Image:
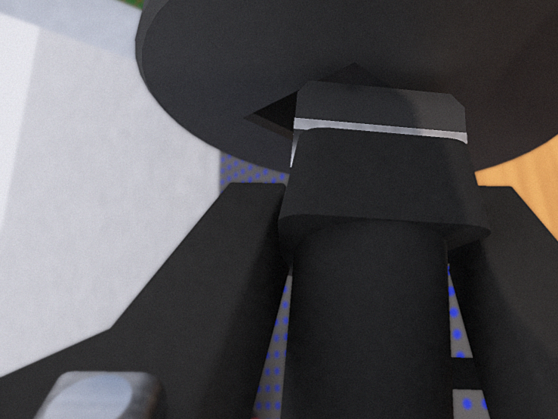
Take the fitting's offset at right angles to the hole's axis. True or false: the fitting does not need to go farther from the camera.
False

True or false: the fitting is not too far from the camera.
True

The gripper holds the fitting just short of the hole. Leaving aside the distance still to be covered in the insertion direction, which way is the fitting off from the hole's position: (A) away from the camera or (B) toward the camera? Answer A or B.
B

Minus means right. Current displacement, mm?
-3.1 mm

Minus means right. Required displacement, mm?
3.1 mm

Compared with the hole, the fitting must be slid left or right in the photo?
Left

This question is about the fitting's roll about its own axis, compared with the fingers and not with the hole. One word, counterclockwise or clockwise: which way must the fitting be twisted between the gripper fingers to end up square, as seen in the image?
counterclockwise

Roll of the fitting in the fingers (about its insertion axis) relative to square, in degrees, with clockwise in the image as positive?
7°
